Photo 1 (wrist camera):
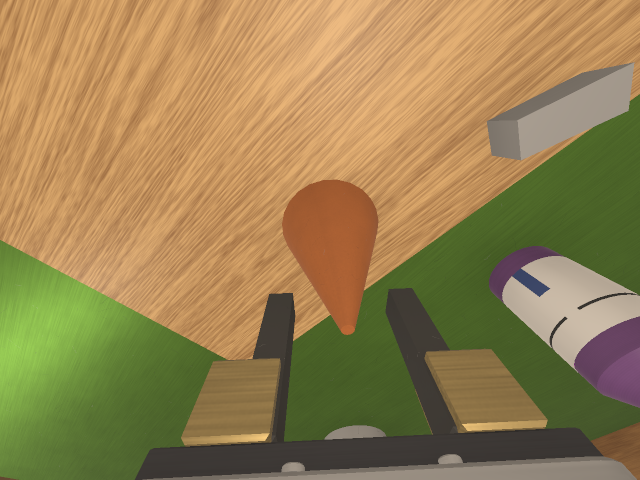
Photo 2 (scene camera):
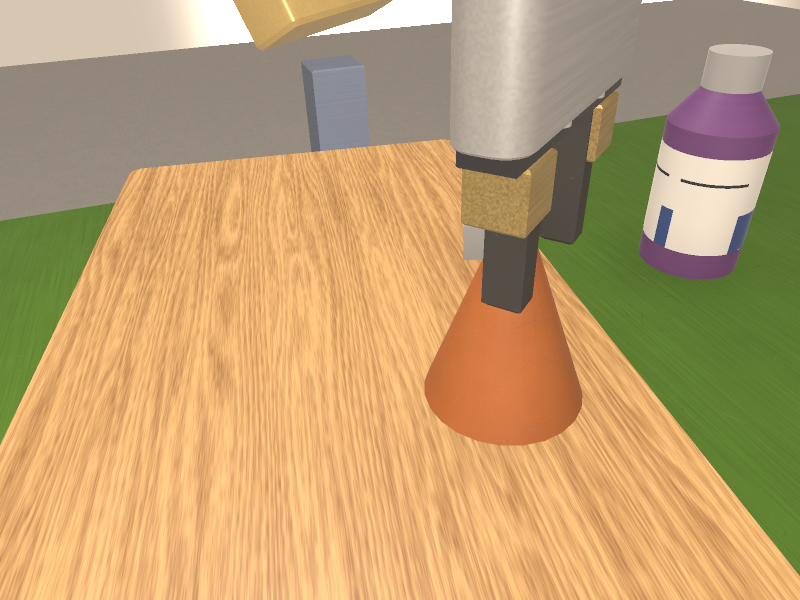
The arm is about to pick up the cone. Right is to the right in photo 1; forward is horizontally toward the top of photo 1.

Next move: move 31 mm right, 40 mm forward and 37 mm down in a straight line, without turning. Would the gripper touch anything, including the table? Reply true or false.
true
